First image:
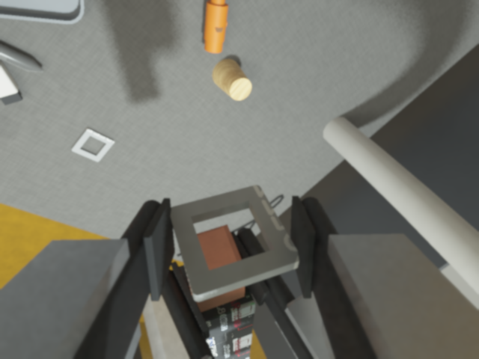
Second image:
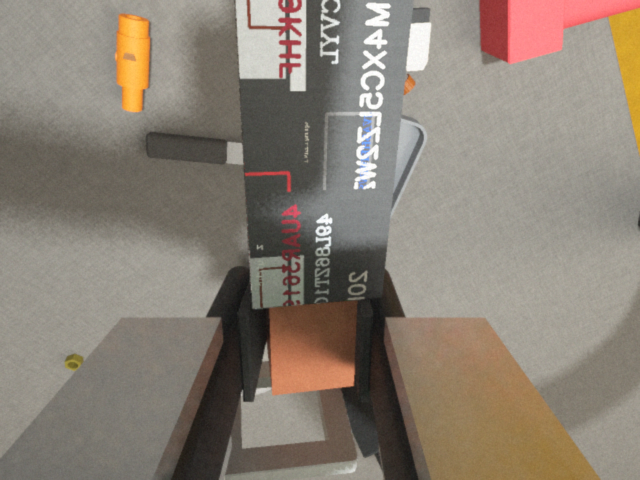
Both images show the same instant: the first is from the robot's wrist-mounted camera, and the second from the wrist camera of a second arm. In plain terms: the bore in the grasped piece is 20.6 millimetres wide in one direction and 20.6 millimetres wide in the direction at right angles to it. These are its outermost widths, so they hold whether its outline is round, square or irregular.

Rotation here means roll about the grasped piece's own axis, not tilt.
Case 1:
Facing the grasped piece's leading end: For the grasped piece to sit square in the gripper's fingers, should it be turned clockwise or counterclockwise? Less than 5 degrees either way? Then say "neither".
counterclockwise
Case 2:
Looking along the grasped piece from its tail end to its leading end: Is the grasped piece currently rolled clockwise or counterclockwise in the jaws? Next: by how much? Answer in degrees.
counterclockwise, 20 degrees
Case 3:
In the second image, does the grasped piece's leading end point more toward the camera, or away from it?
toward
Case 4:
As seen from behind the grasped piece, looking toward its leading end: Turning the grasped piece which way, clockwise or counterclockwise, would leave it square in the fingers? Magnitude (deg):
clockwise, 20 degrees
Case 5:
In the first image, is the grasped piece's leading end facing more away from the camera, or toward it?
away
